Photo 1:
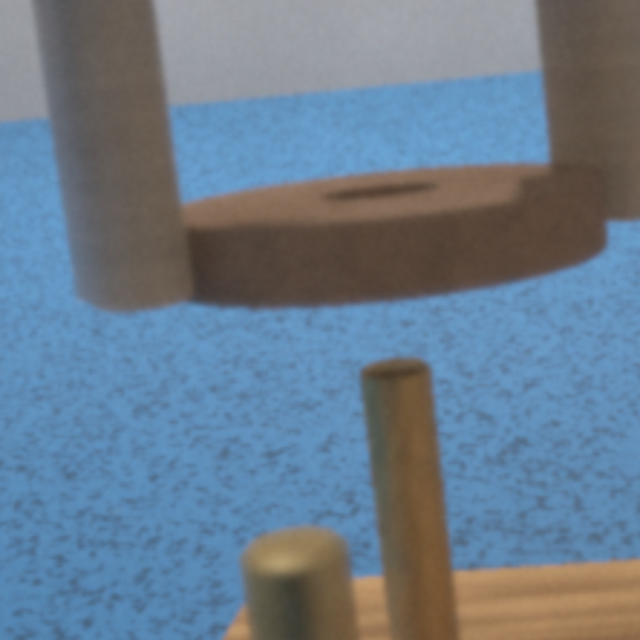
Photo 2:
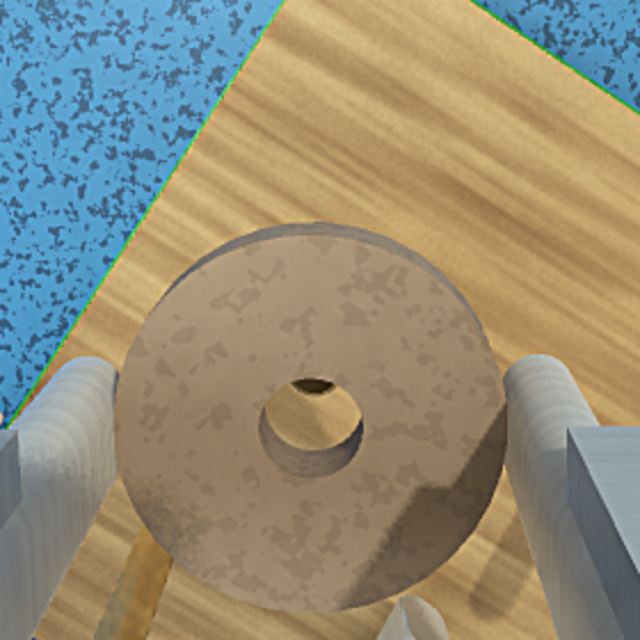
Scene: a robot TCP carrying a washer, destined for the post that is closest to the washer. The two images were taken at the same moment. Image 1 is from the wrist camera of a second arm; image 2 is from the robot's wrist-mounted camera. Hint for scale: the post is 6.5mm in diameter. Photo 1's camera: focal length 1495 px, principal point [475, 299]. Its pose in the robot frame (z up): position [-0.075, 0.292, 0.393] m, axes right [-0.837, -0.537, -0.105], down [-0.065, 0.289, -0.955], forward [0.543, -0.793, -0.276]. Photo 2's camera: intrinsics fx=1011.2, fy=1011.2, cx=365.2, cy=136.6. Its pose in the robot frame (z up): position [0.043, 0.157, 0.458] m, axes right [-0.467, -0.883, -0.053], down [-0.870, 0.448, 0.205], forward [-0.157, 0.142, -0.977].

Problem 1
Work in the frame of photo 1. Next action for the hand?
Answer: It's lined up and straight, so slide it straight on.
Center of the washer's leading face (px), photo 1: [387, 264]
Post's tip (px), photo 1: [394, 363]
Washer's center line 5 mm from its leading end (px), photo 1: [382, 208]
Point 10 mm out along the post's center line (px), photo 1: [382, 254]
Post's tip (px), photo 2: [314, 371]
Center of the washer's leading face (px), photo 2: [313, 403]
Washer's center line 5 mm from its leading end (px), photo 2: [311, 422]
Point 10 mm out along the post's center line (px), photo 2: [310, 405]
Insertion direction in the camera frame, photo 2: [0.00, -0.12, 0.99]
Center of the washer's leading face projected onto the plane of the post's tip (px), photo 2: [317, 373]
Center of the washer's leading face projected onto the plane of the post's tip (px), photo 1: [398, 363]
